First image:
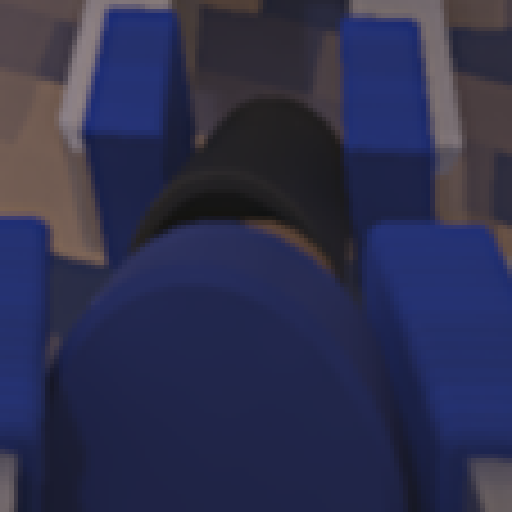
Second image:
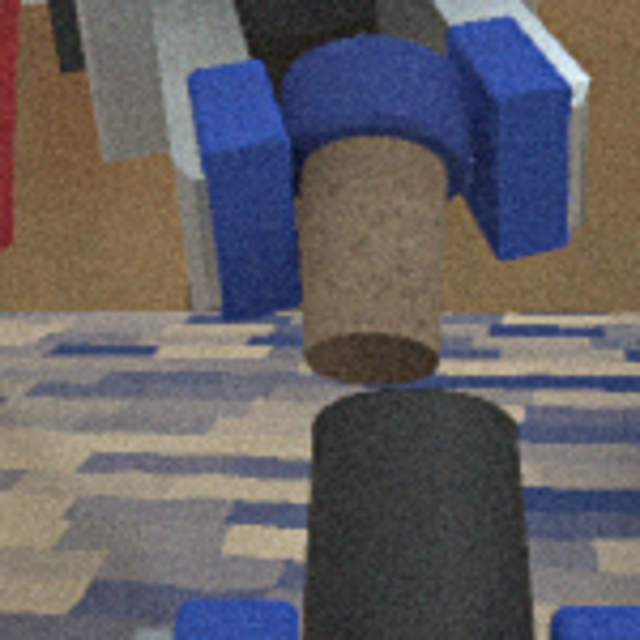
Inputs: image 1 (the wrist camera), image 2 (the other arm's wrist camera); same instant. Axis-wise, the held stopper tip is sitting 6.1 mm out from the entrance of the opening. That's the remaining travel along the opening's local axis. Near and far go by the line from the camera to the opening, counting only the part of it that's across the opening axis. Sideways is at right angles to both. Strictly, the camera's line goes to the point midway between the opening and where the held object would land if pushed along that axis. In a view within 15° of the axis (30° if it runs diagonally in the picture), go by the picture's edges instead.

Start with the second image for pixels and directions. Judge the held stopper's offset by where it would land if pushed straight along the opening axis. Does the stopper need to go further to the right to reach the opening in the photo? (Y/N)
Y
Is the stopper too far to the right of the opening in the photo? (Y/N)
N
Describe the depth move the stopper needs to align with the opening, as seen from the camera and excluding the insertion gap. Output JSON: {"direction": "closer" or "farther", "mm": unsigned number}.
{"direction": "farther", "mm": 1}
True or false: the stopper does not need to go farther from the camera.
False
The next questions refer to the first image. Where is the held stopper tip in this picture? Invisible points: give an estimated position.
(267, 316)
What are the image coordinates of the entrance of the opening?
(228, 297)
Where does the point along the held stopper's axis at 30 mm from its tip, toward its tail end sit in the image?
(220, 463)
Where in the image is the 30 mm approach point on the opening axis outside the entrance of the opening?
(172, 426)
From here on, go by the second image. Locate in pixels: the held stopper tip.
(371, 361)
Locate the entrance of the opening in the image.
(414, 424)
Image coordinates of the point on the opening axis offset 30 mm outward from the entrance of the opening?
(409, 170)
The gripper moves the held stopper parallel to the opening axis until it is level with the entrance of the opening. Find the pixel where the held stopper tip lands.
(371, 420)
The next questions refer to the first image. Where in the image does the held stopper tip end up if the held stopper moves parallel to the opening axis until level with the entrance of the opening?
(274, 295)
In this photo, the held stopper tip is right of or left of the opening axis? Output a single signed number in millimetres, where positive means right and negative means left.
+4
